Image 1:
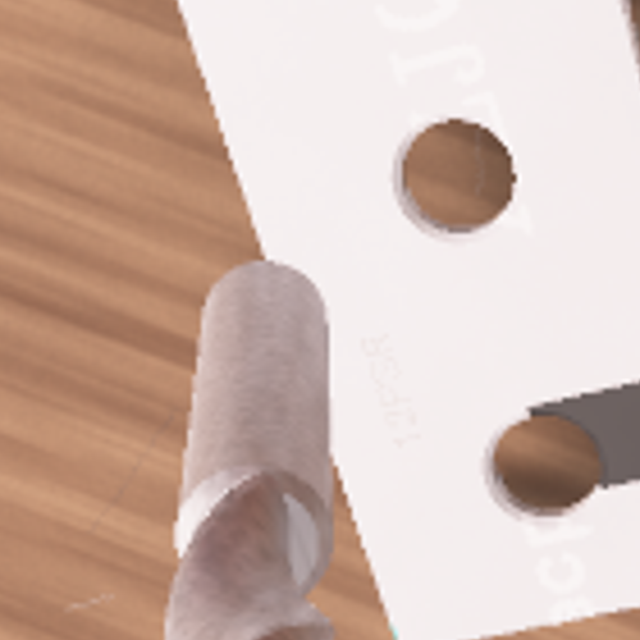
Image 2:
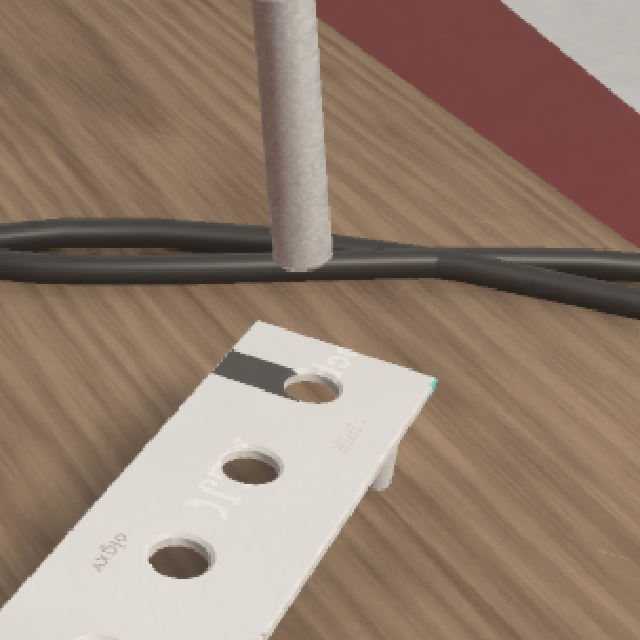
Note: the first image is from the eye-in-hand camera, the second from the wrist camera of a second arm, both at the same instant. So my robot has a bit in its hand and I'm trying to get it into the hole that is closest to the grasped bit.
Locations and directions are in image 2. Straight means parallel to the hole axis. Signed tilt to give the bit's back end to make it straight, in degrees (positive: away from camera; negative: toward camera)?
-6°
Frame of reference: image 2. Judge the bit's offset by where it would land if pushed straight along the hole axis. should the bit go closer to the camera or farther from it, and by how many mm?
farther from the camera, 5 mm
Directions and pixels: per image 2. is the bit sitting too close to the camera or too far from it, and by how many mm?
too close to the camera, 5 mm
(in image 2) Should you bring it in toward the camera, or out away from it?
Out away from it
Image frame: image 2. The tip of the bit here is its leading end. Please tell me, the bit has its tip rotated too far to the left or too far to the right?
Too far to the right.
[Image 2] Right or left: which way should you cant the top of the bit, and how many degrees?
Right, 12 degrees
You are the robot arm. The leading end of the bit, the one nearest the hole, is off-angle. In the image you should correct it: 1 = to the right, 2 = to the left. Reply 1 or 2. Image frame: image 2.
2
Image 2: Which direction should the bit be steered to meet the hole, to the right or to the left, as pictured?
It should be steered to the left.
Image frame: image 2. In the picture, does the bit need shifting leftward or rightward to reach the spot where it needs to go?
It needs shifting leftward.
